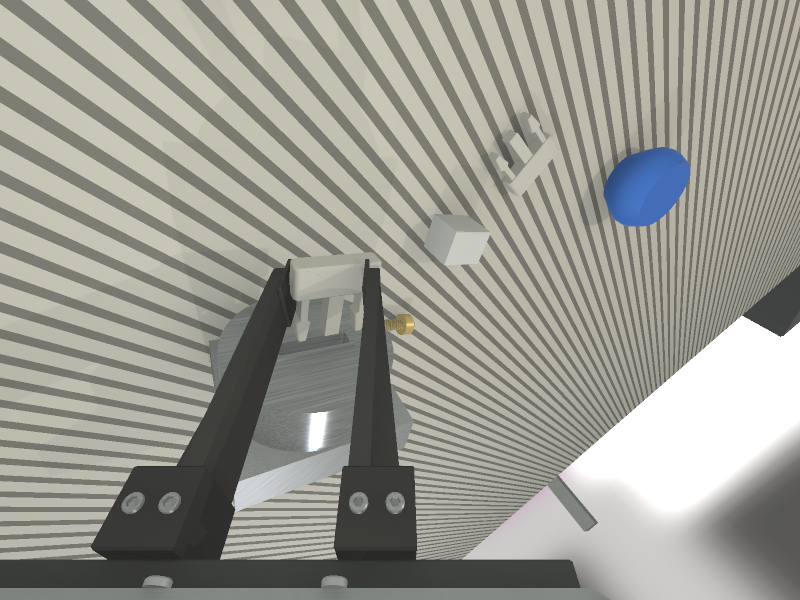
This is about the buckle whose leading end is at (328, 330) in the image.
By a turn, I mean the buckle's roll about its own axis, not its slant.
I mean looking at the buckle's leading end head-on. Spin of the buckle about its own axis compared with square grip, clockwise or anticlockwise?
Clockwise
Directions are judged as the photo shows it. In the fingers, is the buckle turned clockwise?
No
